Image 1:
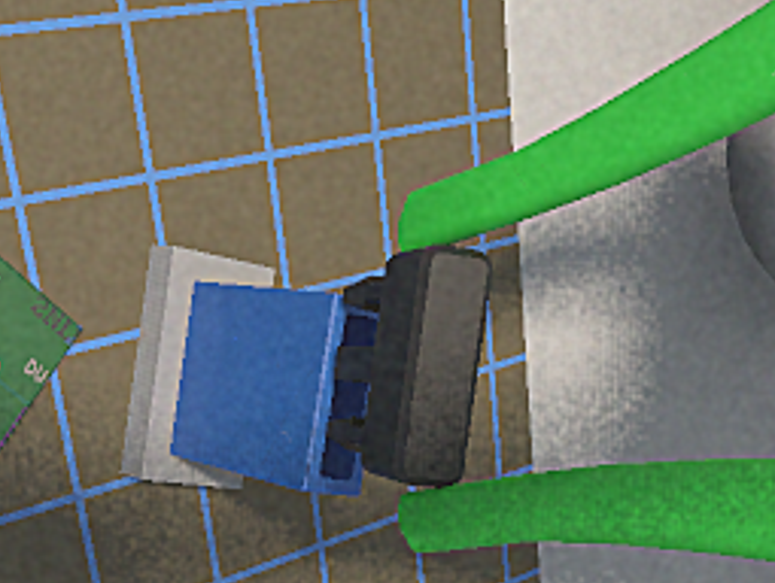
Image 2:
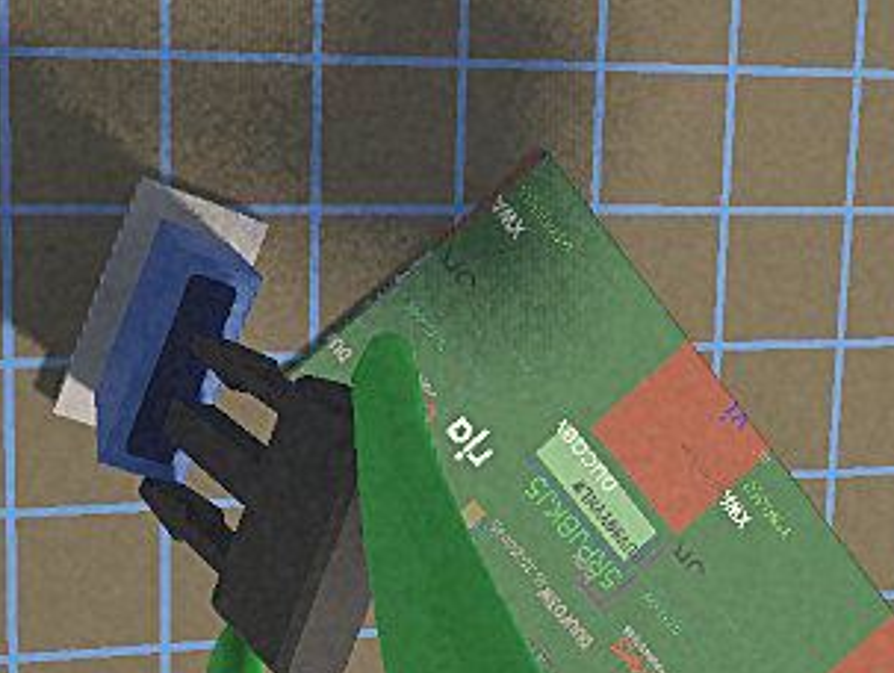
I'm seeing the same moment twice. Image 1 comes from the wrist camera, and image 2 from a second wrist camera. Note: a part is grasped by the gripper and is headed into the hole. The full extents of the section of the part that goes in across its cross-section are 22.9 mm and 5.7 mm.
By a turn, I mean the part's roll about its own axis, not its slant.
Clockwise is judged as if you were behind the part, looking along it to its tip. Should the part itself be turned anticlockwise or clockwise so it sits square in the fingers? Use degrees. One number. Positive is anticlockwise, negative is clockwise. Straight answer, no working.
3.5

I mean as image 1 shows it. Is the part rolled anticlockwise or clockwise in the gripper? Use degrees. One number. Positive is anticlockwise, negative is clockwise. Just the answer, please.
-3.5

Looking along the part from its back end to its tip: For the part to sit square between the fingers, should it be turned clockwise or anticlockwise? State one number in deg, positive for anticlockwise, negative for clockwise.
3.5
